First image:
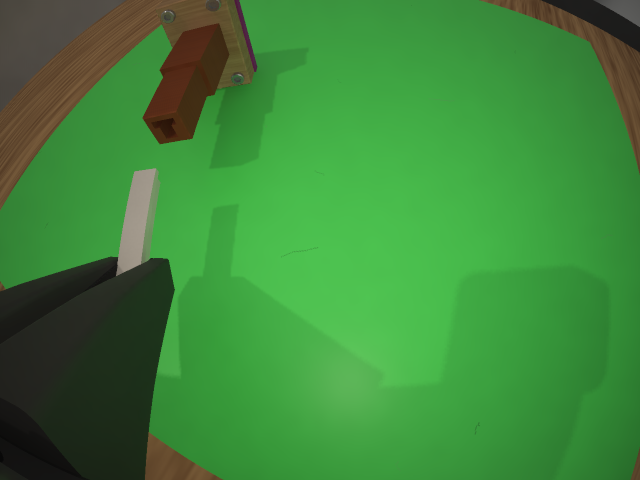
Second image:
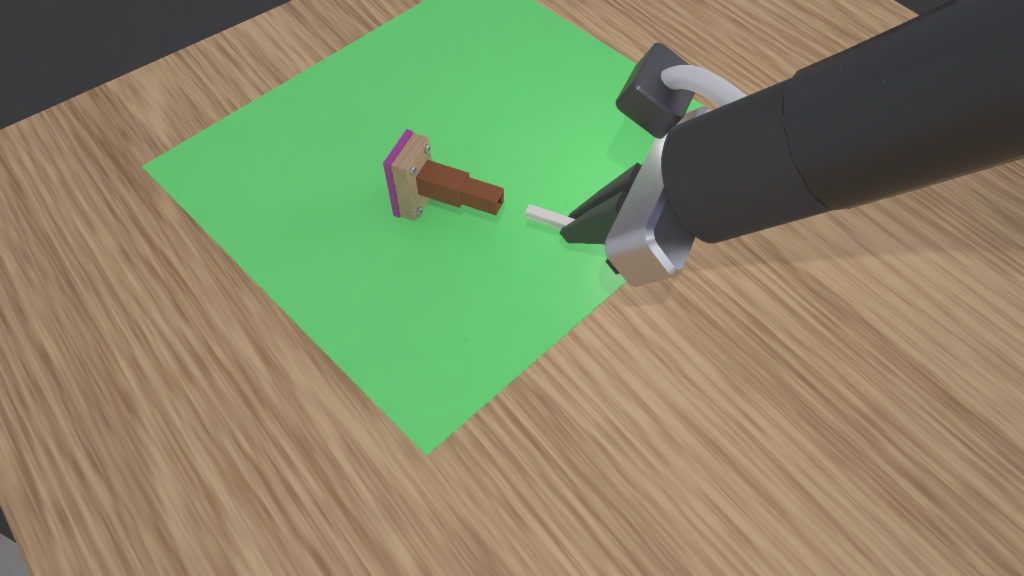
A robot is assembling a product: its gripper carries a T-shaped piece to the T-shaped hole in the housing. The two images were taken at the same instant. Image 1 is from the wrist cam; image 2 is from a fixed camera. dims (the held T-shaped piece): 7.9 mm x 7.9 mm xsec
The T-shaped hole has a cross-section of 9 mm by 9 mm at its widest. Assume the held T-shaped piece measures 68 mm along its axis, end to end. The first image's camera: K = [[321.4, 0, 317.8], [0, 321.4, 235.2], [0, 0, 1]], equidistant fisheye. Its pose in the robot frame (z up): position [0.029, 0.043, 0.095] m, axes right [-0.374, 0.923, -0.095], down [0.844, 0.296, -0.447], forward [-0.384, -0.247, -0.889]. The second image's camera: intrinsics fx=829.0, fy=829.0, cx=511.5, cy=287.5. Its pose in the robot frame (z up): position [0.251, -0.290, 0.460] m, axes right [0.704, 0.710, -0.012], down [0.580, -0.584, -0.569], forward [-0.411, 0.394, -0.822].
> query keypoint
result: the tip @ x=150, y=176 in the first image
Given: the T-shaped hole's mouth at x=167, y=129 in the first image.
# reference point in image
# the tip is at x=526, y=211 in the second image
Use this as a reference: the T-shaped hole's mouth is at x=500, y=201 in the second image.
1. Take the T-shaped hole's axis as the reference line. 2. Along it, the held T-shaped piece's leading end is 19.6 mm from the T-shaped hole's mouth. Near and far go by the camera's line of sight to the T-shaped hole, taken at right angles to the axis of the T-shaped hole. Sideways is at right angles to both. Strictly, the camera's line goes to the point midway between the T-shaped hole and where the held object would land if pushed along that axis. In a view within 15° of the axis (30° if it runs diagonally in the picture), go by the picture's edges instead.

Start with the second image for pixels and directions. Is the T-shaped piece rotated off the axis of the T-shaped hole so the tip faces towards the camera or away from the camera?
towards
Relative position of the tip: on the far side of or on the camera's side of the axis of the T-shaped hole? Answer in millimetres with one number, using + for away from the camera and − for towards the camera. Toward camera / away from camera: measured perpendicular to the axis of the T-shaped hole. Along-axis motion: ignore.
0
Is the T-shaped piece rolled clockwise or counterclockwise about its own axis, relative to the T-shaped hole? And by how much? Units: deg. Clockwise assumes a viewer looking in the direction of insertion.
clockwise, 5°
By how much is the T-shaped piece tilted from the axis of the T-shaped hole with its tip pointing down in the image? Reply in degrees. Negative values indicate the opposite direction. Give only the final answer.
-1
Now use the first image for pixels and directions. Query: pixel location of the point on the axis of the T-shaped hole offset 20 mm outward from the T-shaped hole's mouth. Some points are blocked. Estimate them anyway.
x=150, y=175
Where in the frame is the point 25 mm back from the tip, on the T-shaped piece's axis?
x=137, y=252
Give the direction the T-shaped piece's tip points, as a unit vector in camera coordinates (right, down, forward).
[-0.06, -0.93, 0.37]
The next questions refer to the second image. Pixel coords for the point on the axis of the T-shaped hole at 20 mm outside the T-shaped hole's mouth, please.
x=527, y=210
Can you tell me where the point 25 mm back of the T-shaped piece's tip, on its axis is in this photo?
x=561, y=223
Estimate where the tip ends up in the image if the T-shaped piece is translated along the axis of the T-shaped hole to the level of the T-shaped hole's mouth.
x=499, y=203
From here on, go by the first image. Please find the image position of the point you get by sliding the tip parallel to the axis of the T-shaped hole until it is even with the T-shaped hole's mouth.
x=166, y=130
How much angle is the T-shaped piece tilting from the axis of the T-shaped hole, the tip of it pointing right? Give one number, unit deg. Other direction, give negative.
-6
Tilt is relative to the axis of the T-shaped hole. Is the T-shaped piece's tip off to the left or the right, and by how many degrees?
The left, 6°
